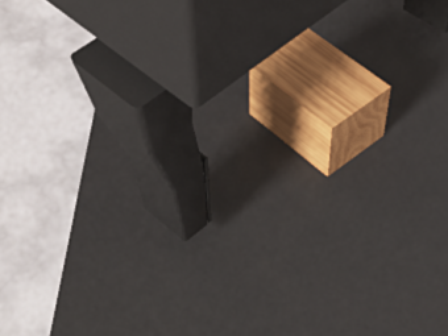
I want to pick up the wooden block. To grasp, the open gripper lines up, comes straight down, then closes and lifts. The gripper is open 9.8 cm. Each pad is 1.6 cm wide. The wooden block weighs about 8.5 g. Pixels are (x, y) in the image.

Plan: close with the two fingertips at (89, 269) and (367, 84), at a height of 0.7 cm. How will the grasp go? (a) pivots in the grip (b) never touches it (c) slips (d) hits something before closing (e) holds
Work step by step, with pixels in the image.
Way in: clear.
The fingers overlap it by 1.3 cm from their tips.
Width at the pads: 2.2 cm
Once gripped, the pads press on it head-on.
Weight: about 8.5 g
Center of mass: (317, 100), 0.3 cm horizontally from the middle of where it's gripped
The pads can hold that.
Answer: e
